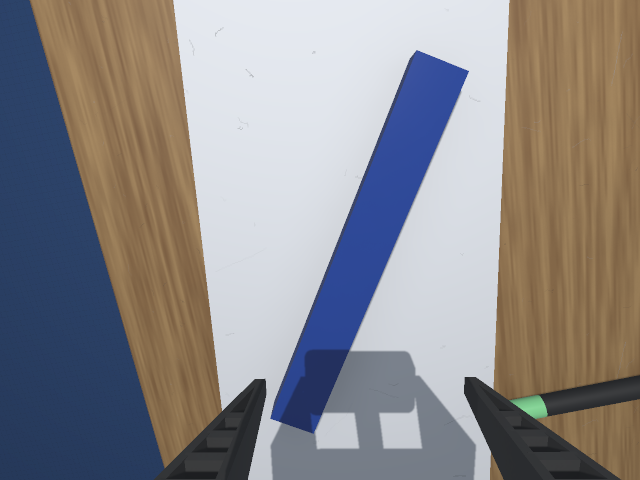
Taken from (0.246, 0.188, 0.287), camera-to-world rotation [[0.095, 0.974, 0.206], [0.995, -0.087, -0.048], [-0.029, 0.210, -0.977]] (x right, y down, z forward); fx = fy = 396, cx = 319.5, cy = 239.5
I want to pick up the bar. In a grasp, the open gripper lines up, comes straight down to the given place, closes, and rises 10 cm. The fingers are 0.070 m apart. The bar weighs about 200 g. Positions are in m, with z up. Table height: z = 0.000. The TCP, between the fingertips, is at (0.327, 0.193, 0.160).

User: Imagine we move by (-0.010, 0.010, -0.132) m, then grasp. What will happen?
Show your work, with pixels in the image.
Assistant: Open fingertips: (310, 260) and (414, 258)
Their height above the table: 0.028 m
Way in: clear.
Between the pads: nothing. They close 0.005 m short of it.
Answer: The fingers miss it, and close on air.

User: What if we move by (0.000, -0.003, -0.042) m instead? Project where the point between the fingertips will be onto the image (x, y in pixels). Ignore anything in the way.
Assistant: (350, 333)

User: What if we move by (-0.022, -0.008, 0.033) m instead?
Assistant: (338, 383)

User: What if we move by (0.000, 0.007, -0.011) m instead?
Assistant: (379, 368)
